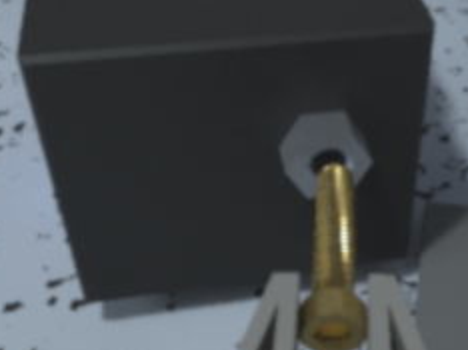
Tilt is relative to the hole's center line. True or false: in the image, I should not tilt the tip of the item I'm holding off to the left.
False
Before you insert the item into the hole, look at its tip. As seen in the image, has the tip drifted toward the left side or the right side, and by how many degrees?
The right side, 11.3 degrees
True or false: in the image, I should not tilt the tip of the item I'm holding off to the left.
False
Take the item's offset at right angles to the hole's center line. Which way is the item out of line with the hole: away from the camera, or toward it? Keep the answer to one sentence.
It is out of line toward the camera.
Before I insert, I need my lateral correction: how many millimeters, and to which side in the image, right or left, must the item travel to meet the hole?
0.8 mm, left
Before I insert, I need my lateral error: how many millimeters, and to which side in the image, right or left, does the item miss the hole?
0.8 mm, right
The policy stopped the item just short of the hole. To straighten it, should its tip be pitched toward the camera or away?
Its tip should be pitched toward the camera.
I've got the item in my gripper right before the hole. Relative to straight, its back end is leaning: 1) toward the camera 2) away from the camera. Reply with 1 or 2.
1
